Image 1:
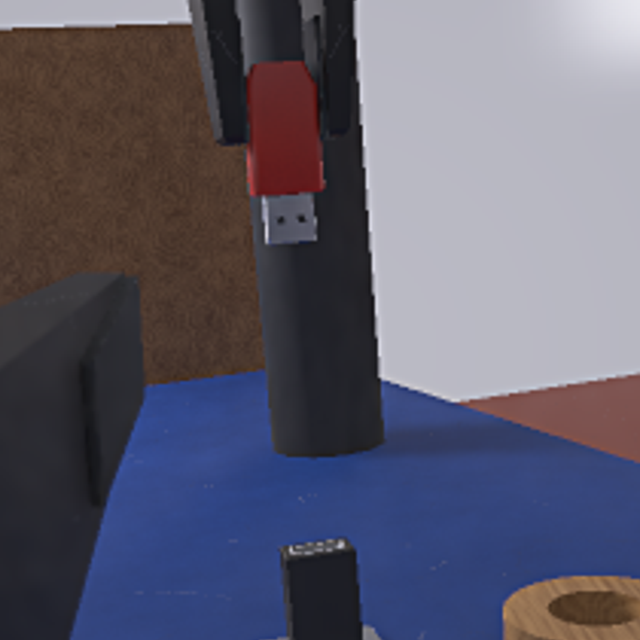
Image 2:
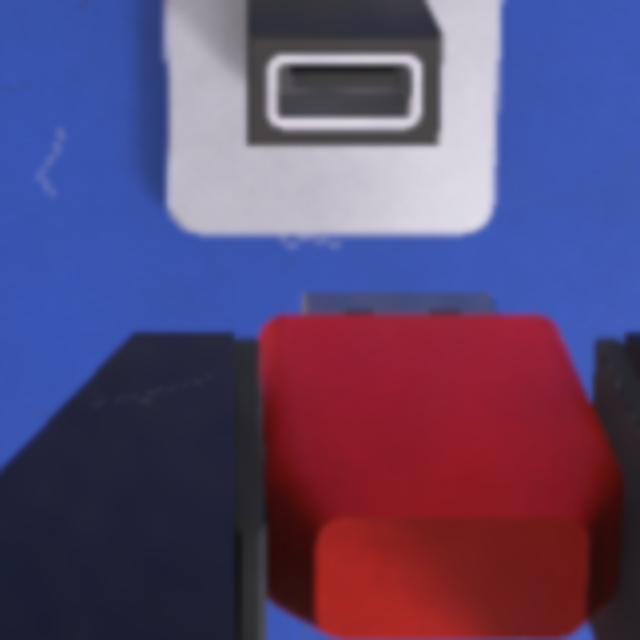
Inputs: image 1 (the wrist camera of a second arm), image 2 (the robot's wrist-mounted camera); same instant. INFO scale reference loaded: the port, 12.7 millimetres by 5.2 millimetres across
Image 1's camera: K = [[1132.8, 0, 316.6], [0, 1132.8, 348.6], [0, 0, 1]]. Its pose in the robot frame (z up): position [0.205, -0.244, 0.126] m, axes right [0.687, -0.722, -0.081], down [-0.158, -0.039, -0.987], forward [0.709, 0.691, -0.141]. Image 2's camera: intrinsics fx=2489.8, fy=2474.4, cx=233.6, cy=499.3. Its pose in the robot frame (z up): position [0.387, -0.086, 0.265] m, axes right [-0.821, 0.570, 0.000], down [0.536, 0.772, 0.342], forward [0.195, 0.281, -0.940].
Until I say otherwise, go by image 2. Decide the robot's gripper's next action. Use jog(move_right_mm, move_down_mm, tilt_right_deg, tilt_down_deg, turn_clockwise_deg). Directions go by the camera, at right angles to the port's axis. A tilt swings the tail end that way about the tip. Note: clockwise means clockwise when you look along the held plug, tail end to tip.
jog(0.0, -0.2, 0, 0, 0)
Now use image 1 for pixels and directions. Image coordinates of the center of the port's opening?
x=317, y=547
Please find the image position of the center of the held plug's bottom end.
x=291, y=242
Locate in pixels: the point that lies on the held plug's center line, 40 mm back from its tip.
x=277, y=78
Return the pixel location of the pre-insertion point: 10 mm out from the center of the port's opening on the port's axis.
x=314, y=510
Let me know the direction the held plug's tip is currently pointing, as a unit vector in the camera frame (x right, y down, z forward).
[0.08, 0.99, 0.14]
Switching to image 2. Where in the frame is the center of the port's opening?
x=344, y=91
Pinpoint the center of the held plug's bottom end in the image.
x=395, y=324
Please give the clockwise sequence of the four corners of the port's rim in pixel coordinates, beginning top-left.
x=276, y=63, x=413, y=63, x=411, y=118, x=276, y=118
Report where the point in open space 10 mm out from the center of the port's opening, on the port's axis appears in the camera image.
x=349, y=112
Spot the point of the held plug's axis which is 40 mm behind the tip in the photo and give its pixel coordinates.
x=446, y=552
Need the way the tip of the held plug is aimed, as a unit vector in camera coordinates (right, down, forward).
[0.00, -0.34, 0.94]
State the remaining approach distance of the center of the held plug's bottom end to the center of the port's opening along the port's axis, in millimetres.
79 mm
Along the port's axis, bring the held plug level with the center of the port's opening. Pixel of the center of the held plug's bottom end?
x=344, y=93
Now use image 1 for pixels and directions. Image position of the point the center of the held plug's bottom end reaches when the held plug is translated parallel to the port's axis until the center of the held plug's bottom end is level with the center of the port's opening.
x=317, y=547
